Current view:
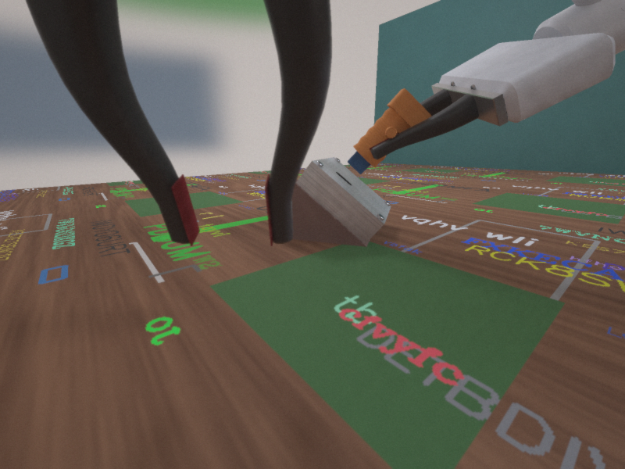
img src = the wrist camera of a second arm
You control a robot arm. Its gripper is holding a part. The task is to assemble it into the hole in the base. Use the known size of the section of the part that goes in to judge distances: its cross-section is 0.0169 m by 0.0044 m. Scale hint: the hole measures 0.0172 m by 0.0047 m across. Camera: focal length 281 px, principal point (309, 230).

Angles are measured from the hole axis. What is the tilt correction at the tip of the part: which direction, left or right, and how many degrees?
Right, 4°
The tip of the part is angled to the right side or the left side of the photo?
It is angled to the left side.
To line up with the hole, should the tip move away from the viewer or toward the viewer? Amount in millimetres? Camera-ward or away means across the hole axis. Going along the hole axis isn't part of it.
Unclear from this view: somewhere between 14 mm toward and 2 mm away. I'd look again from closer, or from another side.
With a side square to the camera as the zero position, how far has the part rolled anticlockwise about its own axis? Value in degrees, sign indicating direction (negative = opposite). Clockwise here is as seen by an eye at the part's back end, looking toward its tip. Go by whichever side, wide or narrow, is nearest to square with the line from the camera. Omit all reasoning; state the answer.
7
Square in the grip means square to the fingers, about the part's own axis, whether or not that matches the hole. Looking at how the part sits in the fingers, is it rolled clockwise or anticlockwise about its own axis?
Clockwise
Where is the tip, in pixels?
(353, 168)
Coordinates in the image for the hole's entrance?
(343, 178)
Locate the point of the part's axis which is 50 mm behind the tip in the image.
(397, 122)
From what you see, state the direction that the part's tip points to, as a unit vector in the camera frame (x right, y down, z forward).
[-0.64, 0.65, 0.40]
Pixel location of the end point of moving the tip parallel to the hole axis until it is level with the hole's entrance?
(345, 178)
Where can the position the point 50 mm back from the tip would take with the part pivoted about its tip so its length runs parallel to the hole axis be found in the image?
(394, 119)
